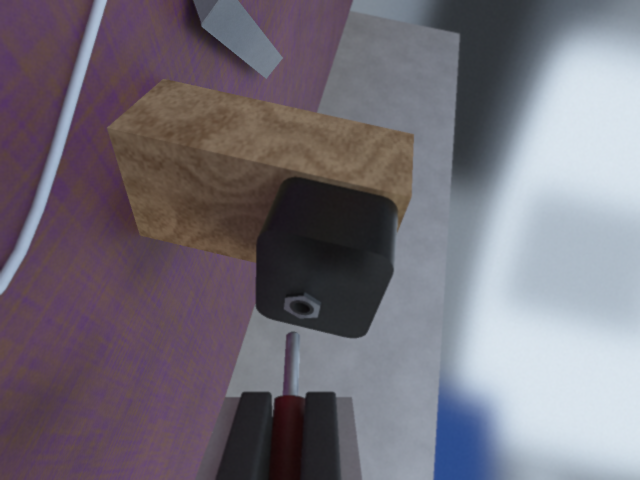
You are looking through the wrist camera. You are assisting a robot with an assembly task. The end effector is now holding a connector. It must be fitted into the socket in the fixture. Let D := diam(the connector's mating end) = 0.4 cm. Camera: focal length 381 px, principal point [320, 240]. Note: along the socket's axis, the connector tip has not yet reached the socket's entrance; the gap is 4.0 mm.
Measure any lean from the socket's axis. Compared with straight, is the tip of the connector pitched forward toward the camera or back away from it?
The tip is pitched forward toward the camera.
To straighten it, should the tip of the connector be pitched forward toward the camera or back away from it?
The tip should be pitched back away from the camera.
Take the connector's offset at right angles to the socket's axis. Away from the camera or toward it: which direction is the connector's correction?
Toward the camera.
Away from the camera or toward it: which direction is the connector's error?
Away from the camera.
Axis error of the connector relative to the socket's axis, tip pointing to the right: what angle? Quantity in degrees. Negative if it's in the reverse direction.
-12
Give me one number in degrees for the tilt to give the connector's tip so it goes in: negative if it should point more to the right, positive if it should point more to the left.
-12°
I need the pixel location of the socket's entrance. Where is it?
[301, 307]
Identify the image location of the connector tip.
[293, 333]
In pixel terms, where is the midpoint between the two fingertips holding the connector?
[289, 418]
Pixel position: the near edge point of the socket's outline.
[303, 303]
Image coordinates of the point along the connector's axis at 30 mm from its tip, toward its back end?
[287, 453]
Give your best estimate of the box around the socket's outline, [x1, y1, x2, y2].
[293, 302, 310, 312]
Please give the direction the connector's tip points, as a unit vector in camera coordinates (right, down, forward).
[0.00, -0.78, 0.63]
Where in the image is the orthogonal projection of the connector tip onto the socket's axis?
[298, 319]
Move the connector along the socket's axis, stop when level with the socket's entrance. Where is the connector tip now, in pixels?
[296, 321]
